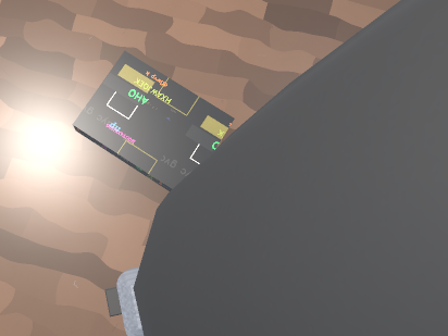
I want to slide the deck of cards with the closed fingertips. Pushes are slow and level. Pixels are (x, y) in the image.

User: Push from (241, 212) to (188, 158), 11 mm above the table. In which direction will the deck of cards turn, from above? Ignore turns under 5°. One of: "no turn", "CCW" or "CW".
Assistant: no turn
